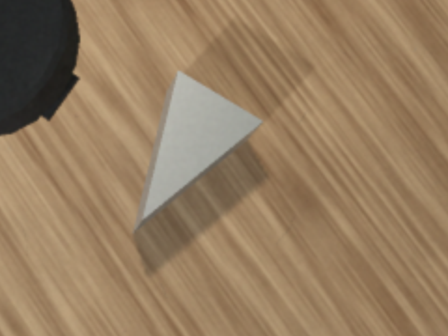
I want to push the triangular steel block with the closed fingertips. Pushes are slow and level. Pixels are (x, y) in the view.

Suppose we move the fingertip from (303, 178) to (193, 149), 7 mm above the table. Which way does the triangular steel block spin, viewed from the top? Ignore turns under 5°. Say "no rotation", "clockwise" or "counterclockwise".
counterclockwise
